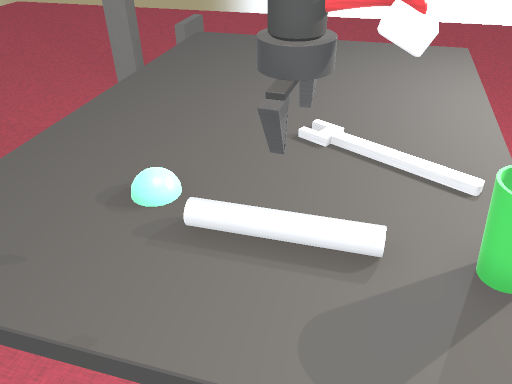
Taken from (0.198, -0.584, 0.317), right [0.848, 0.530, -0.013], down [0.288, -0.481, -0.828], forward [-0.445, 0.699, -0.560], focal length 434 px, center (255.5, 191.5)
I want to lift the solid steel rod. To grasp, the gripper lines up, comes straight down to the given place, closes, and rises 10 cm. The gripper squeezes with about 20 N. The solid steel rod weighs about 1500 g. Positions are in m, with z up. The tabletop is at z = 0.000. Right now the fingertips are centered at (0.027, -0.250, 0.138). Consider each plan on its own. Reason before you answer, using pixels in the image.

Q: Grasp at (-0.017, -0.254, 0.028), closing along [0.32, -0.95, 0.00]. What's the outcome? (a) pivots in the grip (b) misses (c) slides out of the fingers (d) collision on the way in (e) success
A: Open fingertips: (241, 236) and (261, 185)
Their height above the table: 0.028 m
Way in: clear.
The fingers overlap it by 0.005 m from their tips.
They meet a corner or a slope.
That's too steep for friction to hold.
Answer: c

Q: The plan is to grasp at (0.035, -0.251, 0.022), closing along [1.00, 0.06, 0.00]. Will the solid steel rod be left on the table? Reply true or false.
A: Open fingertips: (254, 213) and (337, 240)
Their height above the table: 0.022 m
Way in: a finger hits the solid steel rod at (251, 209).
Answer: true
